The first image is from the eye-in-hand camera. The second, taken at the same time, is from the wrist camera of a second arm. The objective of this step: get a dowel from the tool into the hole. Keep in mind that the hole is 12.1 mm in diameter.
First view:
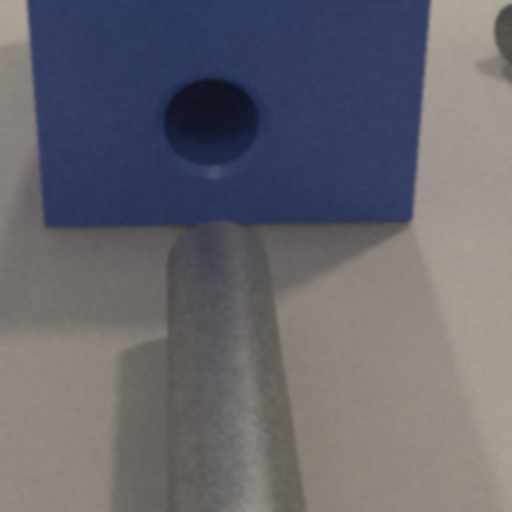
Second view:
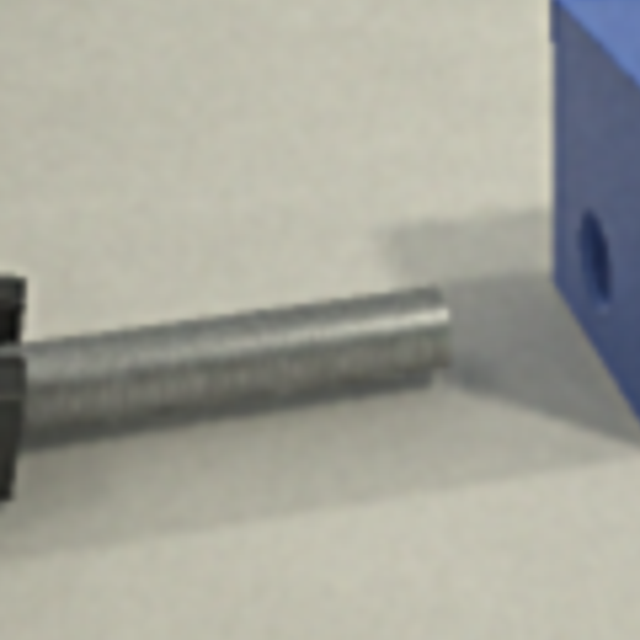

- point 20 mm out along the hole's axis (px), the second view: (450, 281)

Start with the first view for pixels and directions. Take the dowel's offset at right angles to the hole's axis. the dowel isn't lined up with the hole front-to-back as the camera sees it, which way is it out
back, away from the camera
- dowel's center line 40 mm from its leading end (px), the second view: (127, 373)
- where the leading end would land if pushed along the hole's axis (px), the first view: (212, 174)
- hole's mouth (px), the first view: (211, 127)
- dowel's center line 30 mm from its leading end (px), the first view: (231, 449)
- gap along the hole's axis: 21.4 mm
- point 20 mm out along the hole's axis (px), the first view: (216, 206)
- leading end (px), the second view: (441, 326)
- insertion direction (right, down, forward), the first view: [0.00, -0.44, 0.90]
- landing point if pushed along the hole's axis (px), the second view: (594, 304)
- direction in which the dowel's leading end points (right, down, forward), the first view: [-0.01, -0.44, 0.90]
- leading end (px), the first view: (217, 265)

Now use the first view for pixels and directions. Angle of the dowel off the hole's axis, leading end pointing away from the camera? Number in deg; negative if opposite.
0
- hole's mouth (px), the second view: (594, 261)
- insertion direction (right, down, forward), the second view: [0.94, -0.13, 0.33]
